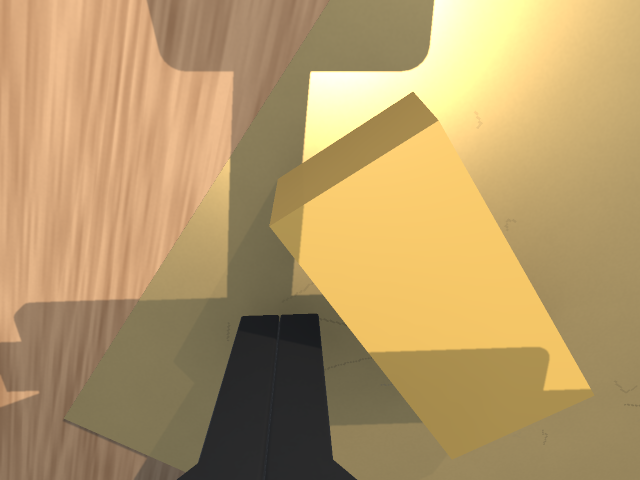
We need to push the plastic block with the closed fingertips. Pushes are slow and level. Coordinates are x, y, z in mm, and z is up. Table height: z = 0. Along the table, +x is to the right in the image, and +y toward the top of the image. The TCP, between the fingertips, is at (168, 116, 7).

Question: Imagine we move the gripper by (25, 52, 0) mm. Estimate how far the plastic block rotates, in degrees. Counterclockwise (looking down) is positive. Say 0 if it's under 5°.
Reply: -44

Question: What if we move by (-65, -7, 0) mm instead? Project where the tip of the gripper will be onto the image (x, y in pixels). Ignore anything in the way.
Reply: (16, 379)
